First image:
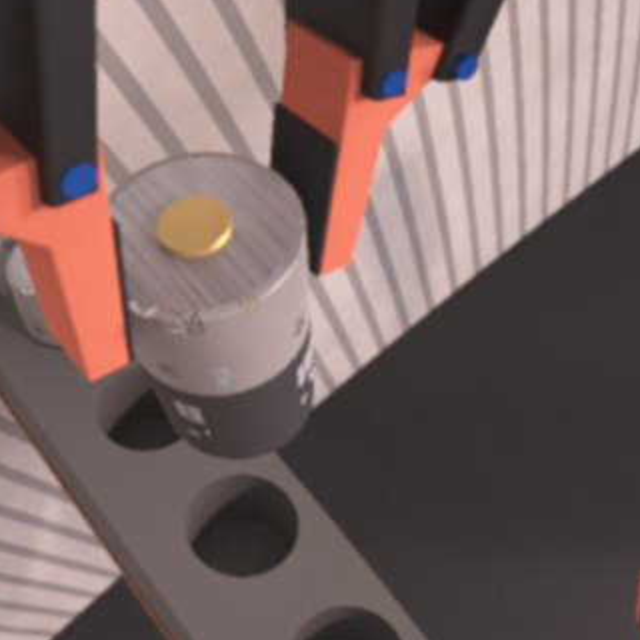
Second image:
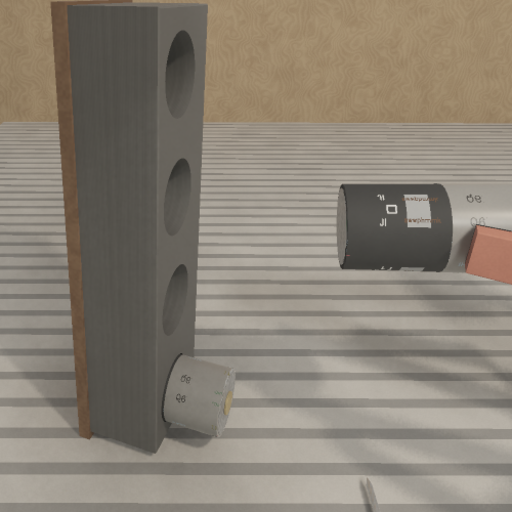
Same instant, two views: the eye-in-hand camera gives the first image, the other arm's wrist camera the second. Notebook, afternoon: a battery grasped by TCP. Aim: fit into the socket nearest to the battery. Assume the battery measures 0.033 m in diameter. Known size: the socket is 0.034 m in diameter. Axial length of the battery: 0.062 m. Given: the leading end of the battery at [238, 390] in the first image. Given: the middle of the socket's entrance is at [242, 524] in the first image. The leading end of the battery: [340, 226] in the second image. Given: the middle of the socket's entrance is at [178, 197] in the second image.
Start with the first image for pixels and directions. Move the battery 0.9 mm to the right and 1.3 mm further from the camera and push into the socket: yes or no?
No. That move goes the wrong way. Tilt the battery's back end 6° to the right and 10° further from the camera, pivoting on its leading end. Move the battery 0.9 mm to the right and 1.3 mm nearer to the camera. Then slide it straight in.
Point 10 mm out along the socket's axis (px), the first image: [242, 509]
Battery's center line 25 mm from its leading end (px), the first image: [224, 337]
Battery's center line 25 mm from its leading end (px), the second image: [410, 227]
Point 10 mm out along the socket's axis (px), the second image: [200, 200]
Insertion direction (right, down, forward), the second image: [-0.92, -0.15, 0.36]
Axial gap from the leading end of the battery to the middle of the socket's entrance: 67.3 mm
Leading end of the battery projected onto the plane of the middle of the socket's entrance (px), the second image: [178, 200]
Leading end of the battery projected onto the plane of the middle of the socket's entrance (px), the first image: [239, 520]
